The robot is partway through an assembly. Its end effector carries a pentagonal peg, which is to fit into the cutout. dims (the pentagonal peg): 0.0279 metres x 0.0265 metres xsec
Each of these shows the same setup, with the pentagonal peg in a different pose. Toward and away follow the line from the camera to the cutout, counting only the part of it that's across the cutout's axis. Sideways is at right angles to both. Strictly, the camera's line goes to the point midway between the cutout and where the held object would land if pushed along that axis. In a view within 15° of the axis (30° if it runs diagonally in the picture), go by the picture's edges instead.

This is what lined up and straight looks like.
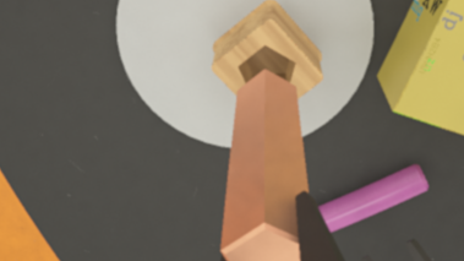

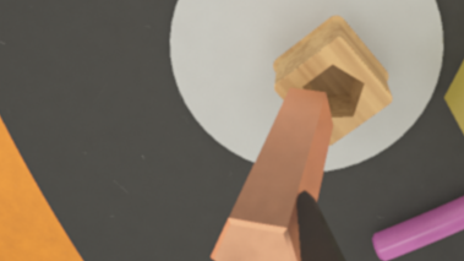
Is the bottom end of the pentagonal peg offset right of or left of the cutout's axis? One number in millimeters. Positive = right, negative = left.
-14.0
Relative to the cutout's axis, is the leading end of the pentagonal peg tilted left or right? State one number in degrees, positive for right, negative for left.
7
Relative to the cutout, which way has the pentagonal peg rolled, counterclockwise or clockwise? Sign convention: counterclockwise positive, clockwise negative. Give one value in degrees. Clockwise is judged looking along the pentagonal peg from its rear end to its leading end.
28
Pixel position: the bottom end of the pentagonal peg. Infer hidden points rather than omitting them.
(305, 112)

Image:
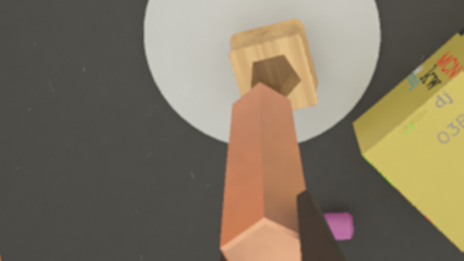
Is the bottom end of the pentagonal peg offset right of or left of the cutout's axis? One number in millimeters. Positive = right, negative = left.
-5.3
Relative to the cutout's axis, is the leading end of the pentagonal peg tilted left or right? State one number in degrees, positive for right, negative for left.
-3
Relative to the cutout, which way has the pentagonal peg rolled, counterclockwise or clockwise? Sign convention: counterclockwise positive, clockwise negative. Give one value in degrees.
25
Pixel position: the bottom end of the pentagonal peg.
(262, 109)

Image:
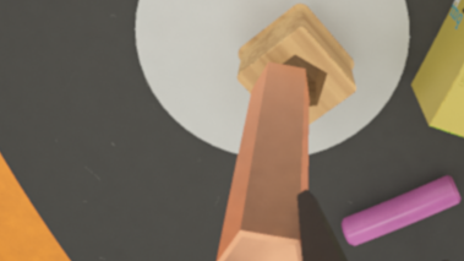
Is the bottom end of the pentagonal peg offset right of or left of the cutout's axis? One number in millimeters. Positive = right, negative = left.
-7.0
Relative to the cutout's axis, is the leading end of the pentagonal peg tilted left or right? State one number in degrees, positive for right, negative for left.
2
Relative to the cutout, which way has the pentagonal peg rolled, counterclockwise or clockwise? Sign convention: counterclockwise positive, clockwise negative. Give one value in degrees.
22
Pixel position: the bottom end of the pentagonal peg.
(282, 86)

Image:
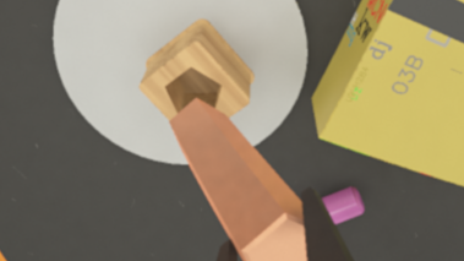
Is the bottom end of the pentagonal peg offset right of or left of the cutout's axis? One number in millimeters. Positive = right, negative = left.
5.1
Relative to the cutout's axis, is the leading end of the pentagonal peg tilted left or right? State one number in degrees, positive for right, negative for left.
-17
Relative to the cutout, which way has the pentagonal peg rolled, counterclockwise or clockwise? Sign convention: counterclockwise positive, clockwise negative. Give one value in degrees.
-3
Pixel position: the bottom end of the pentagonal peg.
(197, 125)

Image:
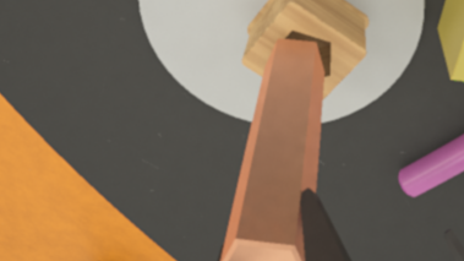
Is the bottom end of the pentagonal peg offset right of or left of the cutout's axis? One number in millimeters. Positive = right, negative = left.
-3.3
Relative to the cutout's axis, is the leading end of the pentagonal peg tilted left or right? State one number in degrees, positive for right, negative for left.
0
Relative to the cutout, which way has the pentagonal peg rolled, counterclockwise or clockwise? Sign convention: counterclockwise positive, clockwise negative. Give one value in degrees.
14
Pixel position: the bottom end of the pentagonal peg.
(295, 60)

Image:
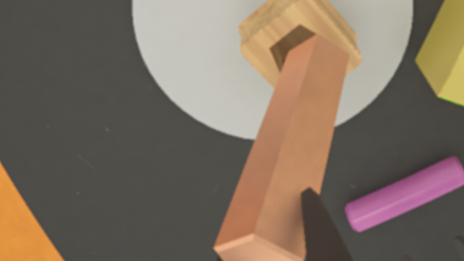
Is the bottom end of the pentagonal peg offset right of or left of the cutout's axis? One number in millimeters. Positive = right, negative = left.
8.0
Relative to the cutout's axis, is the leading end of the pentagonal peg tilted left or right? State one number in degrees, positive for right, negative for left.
16
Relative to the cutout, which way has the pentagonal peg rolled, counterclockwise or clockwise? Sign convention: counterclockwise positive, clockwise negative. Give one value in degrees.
0
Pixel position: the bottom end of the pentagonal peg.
(319, 59)

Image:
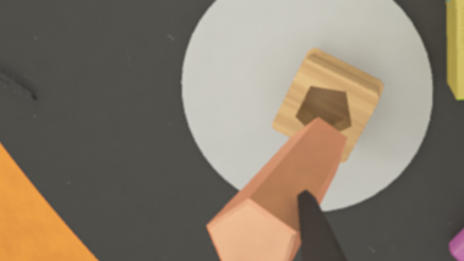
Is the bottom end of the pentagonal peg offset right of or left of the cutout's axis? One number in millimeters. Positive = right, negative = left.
4.4
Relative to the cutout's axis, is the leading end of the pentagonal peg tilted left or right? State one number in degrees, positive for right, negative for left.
4
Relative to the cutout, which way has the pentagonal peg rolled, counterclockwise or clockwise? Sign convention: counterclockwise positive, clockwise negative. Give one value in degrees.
-26
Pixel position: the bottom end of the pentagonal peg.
(319, 145)
